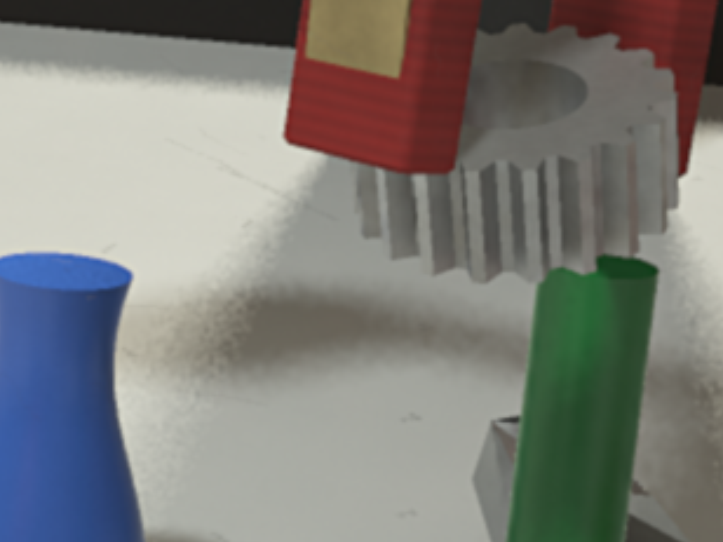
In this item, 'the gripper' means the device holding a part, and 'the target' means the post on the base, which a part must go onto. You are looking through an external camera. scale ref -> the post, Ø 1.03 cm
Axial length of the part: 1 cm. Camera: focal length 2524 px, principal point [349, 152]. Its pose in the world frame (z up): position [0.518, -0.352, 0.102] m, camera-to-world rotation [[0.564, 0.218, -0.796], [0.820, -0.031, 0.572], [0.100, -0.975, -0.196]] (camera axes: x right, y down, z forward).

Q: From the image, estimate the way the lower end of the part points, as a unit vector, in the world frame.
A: [-0.13, 0.30, -0.94]
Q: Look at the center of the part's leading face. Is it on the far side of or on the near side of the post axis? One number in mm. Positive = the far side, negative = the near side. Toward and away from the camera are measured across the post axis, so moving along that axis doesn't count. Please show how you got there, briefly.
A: Lower end at [516, 201], post at [599, 263]
Gap along the axis ≈ 7.1 mm
Pushed straight on, it lands at [506, 286]
Its miss has a component of 34.6 px to the near side
Scale that way ≈ 2.82 px/mm
Offset = 34.6 / 2.82 = 12.3 mm
Answer: -12.3
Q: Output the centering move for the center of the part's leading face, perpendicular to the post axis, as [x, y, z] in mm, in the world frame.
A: [-4.5, 13.6, 0.0]
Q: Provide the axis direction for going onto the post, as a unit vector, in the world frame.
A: [0.00, 0.00, -1.00]
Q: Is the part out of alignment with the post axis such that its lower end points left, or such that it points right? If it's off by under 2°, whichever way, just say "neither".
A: right
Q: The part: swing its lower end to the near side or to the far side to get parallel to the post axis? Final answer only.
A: near side
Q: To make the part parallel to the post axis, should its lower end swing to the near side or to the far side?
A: near side
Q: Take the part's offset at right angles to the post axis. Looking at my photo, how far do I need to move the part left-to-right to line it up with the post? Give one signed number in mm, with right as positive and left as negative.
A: +7.4 mm
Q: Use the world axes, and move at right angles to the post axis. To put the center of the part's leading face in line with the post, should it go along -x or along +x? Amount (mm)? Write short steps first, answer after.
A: Move right ≈ 7.4 mm, along [0.65, 0.76, 0.00]
Move to the far side ≈ 12.3 mm, along [-0.76, 0.65, 0.00]
x: 7.4 × 0.65 + 12.3 × -0.76 = -4.5 mm
Answer: 4.5 mm -x
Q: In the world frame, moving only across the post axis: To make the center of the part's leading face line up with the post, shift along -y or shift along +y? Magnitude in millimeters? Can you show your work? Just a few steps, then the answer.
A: Move right ≈ 7.4 mm, along [0.65, 0.76, 0.00]
Move to the far side ≈ 12.3 mm, along [-0.76, 0.65, 0.00]
y: 7.4 × 0.76 + 12.3 × 0.65 = 13.6 mm
Answer: 13.6 mm +y
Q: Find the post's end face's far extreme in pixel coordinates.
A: [599, 250]
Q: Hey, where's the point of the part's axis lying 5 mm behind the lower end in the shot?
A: [513, 146]
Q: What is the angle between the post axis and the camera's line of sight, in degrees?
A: 77
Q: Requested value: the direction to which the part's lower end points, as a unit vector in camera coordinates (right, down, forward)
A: [0.08, 0.88, 0.46]
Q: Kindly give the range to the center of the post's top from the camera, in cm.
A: 21.7 cm
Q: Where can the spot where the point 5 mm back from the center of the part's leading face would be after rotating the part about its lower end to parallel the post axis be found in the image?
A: [523, 140]
